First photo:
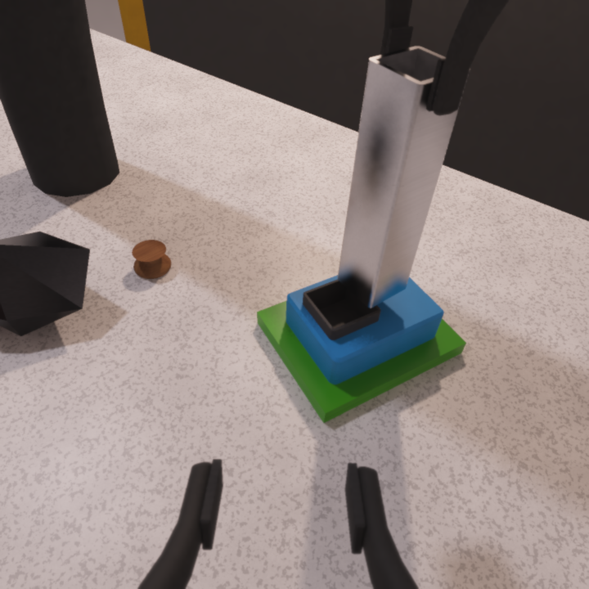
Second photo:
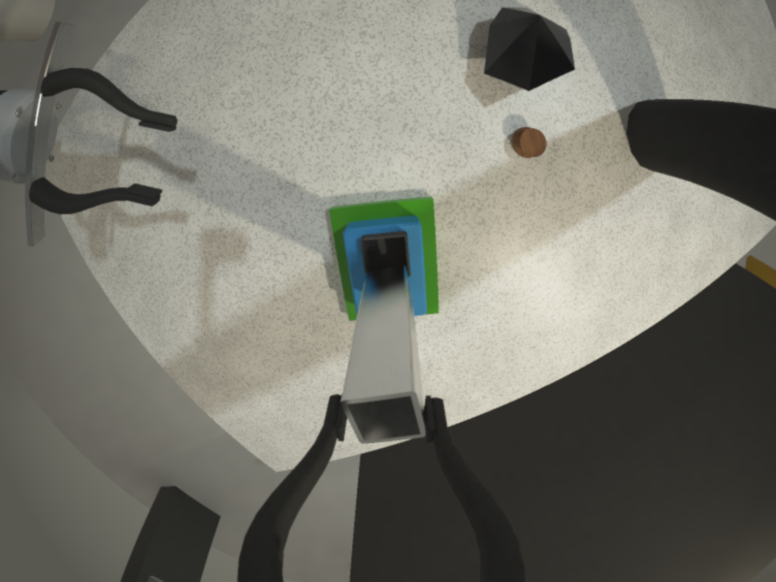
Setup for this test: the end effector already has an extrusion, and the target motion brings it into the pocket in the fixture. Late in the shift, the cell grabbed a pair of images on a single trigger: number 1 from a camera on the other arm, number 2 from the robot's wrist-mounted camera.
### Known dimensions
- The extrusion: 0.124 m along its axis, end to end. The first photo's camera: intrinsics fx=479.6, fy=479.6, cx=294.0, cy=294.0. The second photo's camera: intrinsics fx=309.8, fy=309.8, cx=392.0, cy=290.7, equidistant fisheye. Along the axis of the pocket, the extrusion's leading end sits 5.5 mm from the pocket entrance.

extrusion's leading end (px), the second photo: [389, 286]
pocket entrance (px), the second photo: [385, 258]
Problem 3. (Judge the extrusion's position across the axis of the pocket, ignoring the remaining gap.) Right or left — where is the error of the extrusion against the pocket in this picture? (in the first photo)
Right
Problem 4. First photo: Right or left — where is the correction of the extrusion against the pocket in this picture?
Left
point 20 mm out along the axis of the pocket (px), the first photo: [345, 276]
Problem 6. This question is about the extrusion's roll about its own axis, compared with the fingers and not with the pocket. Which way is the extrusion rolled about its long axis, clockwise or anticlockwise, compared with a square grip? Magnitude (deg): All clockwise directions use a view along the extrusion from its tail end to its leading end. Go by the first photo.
anticlockwise, 14°
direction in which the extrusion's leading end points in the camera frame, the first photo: [-0.04, 0.69, 0.72]
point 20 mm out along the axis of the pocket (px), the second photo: [385, 268]
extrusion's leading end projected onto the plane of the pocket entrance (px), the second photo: [389, 283]
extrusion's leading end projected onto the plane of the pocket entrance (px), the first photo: [369, 289]
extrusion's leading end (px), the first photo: [371, 282]
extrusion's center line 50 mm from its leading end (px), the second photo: [388, 323]
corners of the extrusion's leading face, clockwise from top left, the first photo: [335, 277], [373, 259], [407, 287], [369, 309]
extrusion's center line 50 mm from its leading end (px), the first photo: [386, 213]
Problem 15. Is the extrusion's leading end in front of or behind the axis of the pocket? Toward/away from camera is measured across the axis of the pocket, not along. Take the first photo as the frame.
behind
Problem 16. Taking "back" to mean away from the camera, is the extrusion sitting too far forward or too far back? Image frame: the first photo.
too far back
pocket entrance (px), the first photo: [341, 301]
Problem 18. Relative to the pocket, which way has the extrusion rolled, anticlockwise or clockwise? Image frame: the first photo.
anticlockwise
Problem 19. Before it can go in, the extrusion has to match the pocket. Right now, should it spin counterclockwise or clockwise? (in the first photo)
clockwise
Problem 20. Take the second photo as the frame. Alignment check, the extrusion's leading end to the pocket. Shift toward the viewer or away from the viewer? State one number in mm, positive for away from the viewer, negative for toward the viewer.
-20
